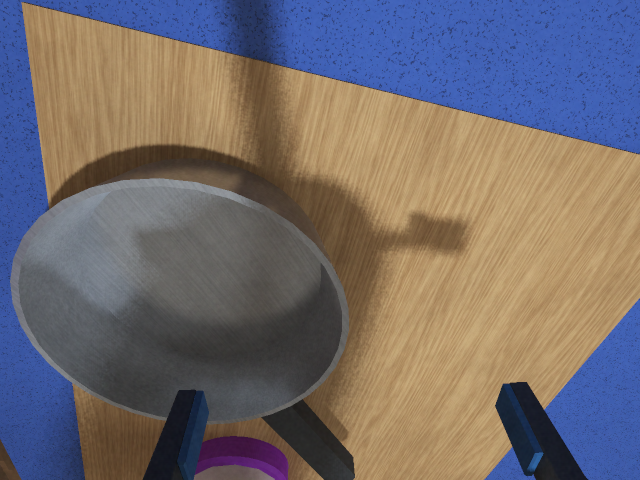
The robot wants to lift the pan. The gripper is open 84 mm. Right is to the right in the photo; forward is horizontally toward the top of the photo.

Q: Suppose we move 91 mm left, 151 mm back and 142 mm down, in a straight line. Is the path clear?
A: No.
